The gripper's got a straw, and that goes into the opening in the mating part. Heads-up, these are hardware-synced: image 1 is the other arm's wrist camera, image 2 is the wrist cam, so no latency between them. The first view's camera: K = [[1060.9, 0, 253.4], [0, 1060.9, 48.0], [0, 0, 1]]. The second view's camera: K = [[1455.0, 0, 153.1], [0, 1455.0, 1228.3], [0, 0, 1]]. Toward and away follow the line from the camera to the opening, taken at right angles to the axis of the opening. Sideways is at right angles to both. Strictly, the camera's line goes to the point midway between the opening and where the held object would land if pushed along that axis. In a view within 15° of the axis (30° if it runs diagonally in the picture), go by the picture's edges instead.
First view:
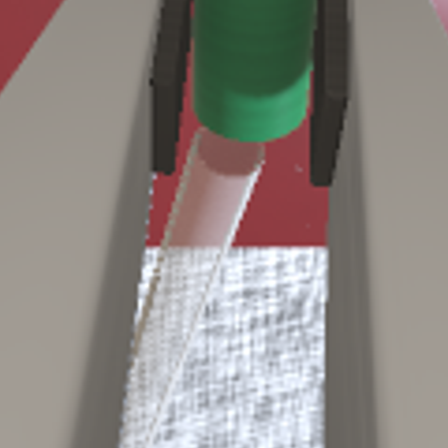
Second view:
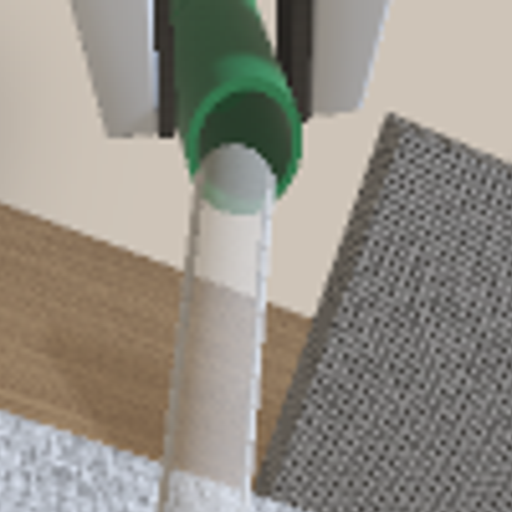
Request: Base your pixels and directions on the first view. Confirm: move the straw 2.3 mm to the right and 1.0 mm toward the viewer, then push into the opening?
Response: No. Tilt the straw's rear end 10° to the right and 10° toward the viewer, pivoting on its tip. Then make that move, and guide it straight in.
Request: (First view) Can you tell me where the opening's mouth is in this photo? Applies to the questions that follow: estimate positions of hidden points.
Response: (249, 103)
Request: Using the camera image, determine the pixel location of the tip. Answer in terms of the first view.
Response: (228, 147)
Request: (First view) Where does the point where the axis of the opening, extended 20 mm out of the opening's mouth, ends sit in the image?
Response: (243, 215)
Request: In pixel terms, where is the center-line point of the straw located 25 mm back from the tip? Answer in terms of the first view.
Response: (194, 247)
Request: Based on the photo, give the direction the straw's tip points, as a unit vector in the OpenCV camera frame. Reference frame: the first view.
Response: [0.22, -0.66, -0.72]
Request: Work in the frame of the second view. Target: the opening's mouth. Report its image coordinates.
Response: (244, 148)
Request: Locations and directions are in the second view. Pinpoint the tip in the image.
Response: (234, 188)
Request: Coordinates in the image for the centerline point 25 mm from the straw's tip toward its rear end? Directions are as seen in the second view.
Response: (220, 324)
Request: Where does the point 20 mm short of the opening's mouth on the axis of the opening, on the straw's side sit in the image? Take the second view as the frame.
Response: (266, 217)
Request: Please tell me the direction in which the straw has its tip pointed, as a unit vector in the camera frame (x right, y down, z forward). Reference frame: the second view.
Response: [0.08, -0.91, 0.41]
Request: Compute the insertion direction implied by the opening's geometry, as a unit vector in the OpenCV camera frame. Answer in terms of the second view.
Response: [-0.09, -0.82, 0.57]
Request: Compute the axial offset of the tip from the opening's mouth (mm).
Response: 8.6
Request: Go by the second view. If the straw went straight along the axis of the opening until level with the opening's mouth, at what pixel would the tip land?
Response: (225, 159)
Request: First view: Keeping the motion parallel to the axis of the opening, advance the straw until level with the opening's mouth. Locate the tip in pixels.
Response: (231, 97)
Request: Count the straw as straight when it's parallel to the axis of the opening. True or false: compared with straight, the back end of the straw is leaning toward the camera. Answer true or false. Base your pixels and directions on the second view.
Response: false
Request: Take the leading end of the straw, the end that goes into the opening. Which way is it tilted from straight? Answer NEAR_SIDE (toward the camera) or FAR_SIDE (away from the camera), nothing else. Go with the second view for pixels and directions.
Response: NEAR_SIDE
